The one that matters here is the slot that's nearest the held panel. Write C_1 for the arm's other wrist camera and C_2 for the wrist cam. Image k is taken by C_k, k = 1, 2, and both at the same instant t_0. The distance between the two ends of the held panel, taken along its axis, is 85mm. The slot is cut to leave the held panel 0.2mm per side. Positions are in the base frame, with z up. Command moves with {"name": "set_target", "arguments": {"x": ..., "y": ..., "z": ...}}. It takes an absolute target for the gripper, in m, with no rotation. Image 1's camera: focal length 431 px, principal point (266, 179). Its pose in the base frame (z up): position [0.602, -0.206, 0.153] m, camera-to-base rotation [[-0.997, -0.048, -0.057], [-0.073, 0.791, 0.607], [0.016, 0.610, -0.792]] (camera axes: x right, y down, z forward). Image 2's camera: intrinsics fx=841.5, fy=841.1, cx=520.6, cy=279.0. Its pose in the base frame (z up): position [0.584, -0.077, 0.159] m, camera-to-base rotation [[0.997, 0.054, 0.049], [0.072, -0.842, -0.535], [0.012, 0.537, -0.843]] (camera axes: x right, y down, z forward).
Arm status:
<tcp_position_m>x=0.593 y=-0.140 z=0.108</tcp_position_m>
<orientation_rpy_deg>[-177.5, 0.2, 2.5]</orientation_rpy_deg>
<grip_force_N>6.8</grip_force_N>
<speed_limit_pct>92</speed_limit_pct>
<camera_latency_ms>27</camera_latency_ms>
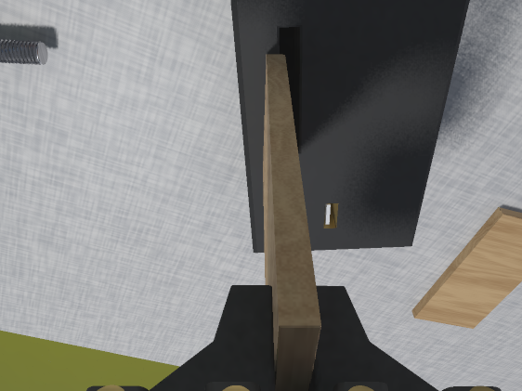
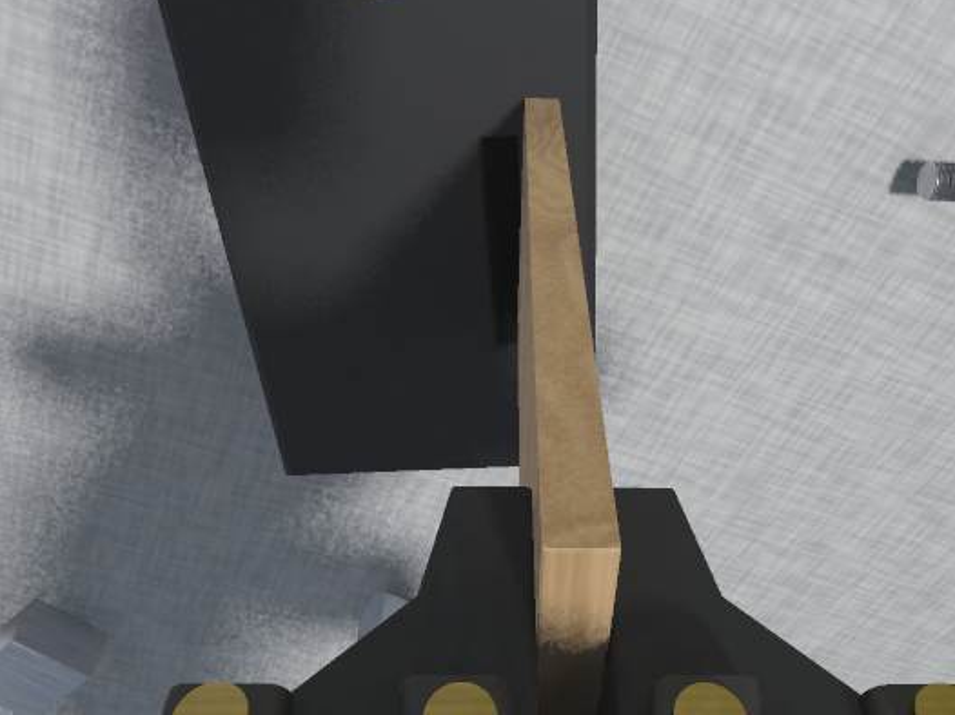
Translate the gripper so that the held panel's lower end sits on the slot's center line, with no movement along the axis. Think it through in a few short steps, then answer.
Now at x=0.593 y=-0.140 z=0.108
Move by x=-0.005 y=-0.007 z=0.000
x: 0.593 - 0.005 = 0.588
y: -0.140 - 0.007 = -0.147
z: 0.108 + 0.000 = 0.108
Answer: {"name": "set_target", "arguments": {"x": 0.588, "y": -0.147, "z": 0.108}}
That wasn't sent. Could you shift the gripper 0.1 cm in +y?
{"name": "set_target", "arguments": {"x": 0.593, "y": -0.139, "z": 0.108}}
